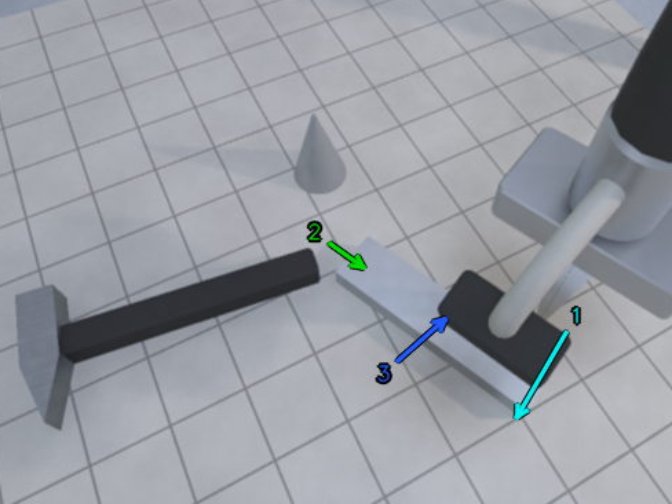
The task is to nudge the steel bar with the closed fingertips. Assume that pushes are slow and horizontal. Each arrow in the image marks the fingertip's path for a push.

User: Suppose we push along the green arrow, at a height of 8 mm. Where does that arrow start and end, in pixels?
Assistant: From (330, 243) to (363, 267)

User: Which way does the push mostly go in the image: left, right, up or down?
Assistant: right

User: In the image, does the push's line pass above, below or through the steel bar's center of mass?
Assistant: Through it

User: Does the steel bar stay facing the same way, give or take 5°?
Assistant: Yes.
